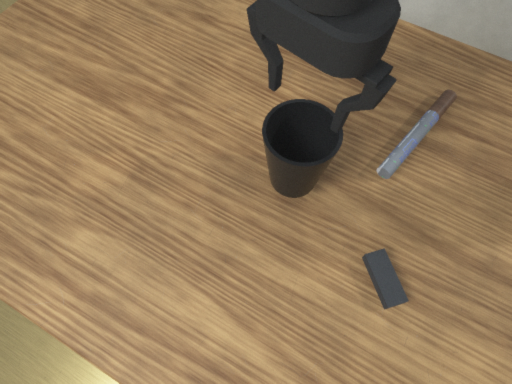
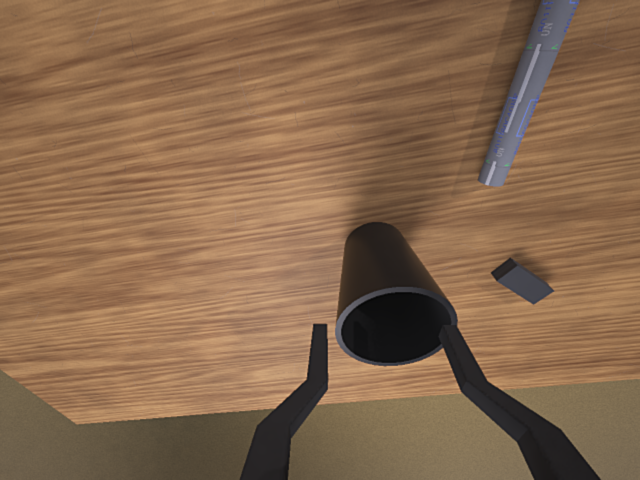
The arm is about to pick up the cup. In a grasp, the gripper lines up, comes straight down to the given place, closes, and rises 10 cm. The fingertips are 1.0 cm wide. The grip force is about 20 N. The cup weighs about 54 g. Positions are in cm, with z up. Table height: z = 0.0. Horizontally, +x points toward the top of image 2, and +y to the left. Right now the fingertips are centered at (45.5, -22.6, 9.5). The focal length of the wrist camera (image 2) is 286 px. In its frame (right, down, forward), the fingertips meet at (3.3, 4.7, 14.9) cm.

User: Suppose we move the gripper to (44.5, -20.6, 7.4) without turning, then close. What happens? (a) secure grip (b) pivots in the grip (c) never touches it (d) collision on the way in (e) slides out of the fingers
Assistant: a
